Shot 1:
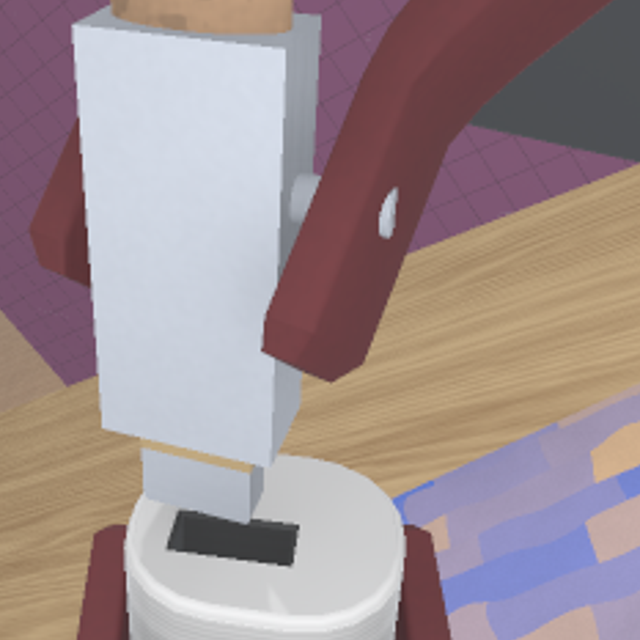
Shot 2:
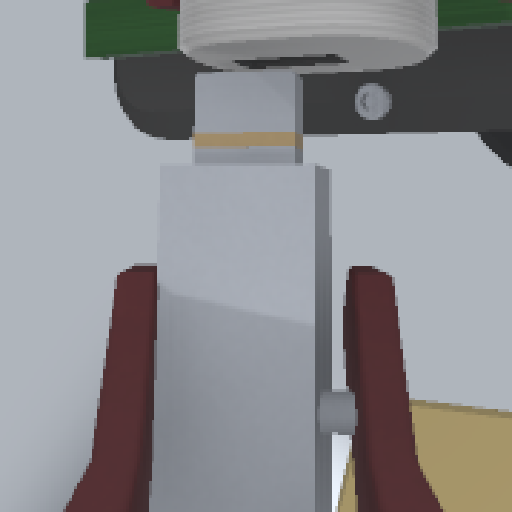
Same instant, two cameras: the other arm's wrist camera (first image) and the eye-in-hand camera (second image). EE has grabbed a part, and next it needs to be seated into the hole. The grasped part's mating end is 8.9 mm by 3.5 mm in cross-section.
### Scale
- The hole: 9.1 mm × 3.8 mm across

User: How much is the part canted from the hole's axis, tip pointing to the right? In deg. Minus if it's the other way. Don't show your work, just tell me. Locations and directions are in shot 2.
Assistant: 0
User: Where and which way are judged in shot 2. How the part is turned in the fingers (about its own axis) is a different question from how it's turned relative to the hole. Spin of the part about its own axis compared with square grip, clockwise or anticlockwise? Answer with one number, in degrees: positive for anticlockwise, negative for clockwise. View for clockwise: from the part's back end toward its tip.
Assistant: 15
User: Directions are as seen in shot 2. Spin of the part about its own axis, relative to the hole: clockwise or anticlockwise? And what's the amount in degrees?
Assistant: Clockwise, 9 degrees
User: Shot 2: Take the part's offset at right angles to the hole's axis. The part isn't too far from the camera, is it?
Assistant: No, it isn't.
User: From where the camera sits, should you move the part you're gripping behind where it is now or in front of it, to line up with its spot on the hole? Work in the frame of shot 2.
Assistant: Behind
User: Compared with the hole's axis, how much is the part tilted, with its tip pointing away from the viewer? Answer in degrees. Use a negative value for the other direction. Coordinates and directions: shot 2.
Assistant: 0
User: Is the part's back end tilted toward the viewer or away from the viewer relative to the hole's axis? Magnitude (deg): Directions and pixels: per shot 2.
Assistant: 0 degrees
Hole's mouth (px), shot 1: (233, 537)
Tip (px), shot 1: (203, 497)
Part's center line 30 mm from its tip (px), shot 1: (200, 148)
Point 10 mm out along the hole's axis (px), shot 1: (234, 437)
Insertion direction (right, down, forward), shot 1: [-0.02, 0.87, 0.50]
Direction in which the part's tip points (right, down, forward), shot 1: [-0.02, 0.87, 0.50]
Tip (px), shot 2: (249, 74)
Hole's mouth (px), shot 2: (290, 61)
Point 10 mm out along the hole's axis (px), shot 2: (289, 174)
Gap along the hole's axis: 1.4 mm
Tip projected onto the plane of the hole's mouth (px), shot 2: (249, 59)
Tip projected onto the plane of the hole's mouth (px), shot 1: (203, 509)
